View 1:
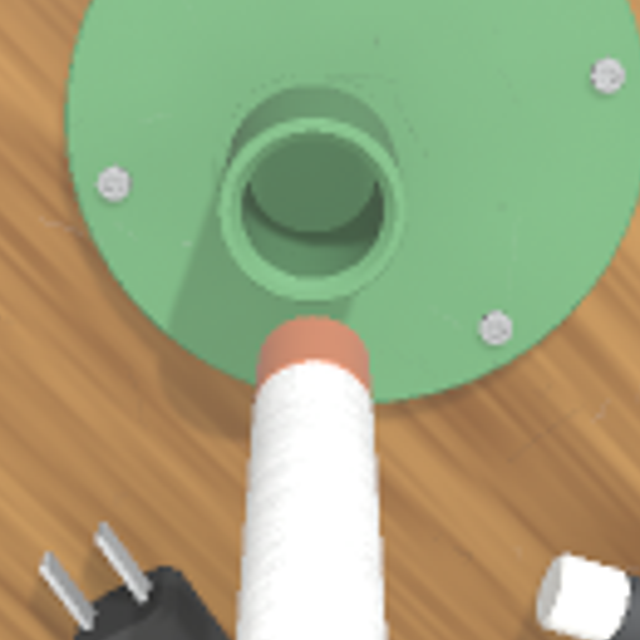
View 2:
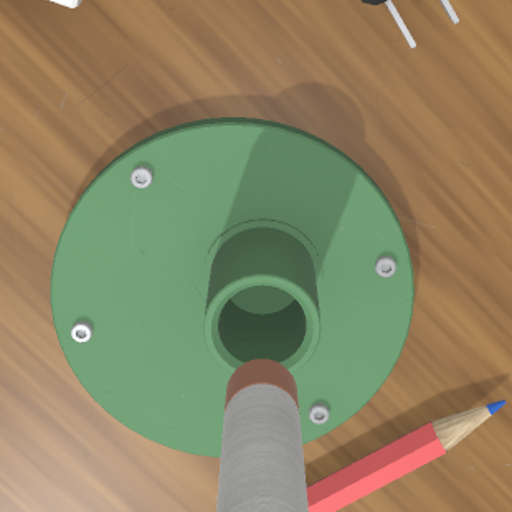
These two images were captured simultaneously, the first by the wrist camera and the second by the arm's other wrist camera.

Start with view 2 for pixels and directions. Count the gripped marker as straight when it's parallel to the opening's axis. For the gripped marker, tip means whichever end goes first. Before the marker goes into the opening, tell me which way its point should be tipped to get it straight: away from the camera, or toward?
Toward
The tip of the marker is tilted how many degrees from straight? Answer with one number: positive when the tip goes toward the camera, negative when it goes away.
-8°
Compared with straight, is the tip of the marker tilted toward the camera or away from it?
The tip is tilted 8° away from the camera.
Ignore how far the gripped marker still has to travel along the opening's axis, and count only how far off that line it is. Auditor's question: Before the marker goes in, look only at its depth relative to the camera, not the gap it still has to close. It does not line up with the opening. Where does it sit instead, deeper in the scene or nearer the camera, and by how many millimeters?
Nearer the camera, 9.1 mm
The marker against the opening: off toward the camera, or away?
toward the camera
